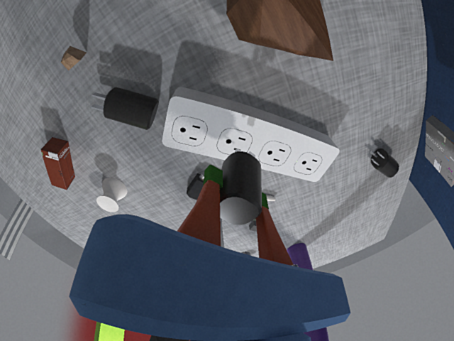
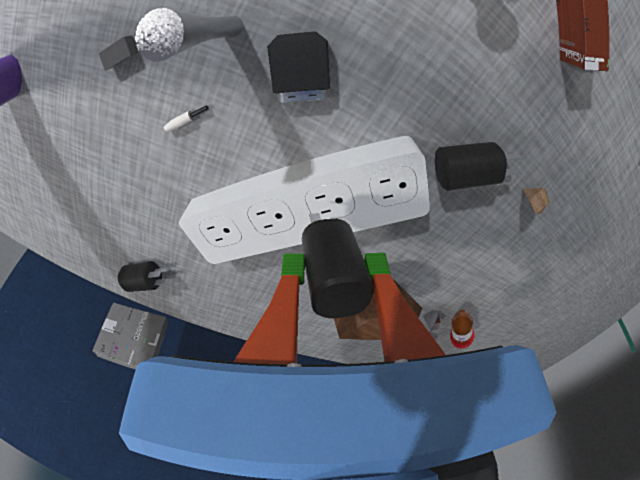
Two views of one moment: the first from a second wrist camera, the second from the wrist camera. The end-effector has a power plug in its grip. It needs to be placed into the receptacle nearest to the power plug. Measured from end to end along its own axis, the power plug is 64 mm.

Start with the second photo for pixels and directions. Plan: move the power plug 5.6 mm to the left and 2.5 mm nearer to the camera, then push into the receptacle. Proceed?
Not yet. That move goes the wrong way. Swing the power plug's tail end 9° to the left and 4° further from the camera, pivoting on its tip. Twist it 18° anticlockwise, as seen from its tail end. Move the power plug 5.6 mm to the right and 2.5 mm nearer to the camera. Then slide it straight in.
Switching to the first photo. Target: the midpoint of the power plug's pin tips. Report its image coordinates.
(242, 154)
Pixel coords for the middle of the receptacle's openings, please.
(234, 143)
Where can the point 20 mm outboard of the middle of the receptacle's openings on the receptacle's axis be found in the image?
(236, 155)
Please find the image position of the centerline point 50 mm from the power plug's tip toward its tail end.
(238, 196)
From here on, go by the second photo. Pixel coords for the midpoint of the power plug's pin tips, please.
(322, 221)
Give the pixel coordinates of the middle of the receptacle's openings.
(330, 202)
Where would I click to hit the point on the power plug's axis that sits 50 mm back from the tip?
(337, 279)
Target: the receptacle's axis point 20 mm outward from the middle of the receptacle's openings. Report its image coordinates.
(331, 221)
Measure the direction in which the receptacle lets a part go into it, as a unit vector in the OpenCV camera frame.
[0.01, -0.68, 0.73]
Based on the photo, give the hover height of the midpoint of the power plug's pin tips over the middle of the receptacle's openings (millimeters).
17.2 mm
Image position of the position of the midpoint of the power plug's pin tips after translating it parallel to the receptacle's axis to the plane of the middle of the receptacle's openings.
(322, 205)
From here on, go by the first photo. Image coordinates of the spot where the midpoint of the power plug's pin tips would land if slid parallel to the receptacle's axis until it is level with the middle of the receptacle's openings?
(240, 143)
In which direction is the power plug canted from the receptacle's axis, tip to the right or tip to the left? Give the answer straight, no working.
Right
